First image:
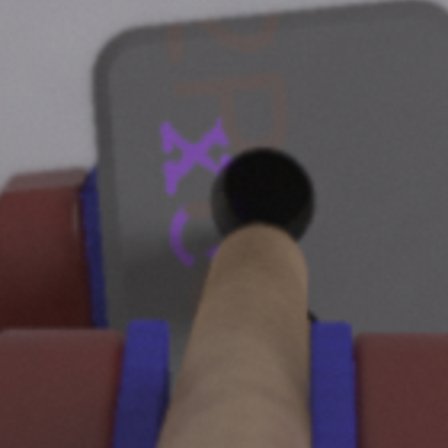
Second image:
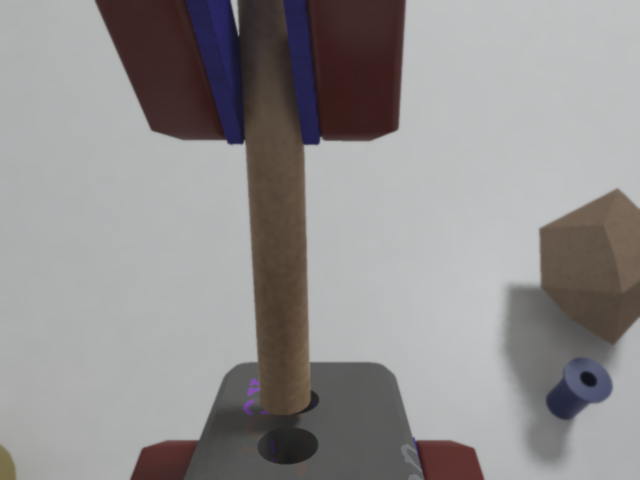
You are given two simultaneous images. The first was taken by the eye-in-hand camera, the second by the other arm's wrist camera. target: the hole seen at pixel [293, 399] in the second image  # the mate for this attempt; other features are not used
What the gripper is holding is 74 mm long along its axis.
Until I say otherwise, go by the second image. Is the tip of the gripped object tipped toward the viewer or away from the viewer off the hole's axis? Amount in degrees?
4.1° away

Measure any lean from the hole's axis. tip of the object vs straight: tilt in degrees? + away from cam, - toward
+4.1°

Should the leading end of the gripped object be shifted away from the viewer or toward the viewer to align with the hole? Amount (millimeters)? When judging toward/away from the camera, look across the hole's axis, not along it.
4.2 mm away

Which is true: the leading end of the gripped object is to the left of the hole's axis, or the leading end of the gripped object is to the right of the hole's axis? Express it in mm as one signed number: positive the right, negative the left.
-1.0
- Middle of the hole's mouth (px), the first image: (262, 201)
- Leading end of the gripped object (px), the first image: (258, 275)
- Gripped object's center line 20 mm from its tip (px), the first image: (248, 350)
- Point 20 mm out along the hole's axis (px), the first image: (256, 226)
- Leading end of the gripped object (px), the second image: (285, 399)
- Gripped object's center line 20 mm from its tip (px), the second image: (278, 239)
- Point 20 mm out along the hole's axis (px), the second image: (290, 248)
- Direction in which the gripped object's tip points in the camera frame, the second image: [0.01, 0.96, 0.30]
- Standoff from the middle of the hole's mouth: 2.5 mm
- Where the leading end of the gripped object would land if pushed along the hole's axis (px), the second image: (285, 418)
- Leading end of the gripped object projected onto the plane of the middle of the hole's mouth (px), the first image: (259, 271)
